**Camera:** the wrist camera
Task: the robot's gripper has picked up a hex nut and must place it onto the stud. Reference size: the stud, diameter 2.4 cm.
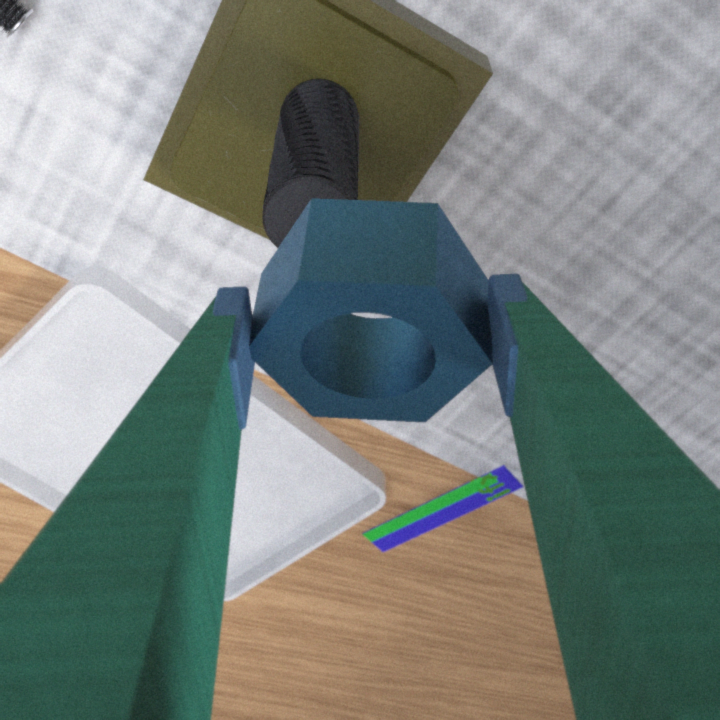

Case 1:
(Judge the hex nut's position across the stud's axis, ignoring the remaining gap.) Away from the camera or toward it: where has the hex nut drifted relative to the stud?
Toward it
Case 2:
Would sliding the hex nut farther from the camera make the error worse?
No
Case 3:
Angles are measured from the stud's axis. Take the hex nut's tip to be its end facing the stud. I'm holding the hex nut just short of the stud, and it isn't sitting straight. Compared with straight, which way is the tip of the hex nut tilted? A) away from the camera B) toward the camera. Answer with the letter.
B
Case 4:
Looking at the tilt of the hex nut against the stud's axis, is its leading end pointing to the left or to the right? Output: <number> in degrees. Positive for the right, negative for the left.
3
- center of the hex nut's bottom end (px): [374, 276]
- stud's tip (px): [309, 221]
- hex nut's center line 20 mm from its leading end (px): [367, 356]
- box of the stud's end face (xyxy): [264, 180, 354, 259]
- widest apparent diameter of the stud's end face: 90 px
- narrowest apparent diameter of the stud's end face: 78 px
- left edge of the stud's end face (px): [264, 219]
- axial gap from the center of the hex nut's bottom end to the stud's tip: 4.20 cm
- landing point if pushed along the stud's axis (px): [372, 176]
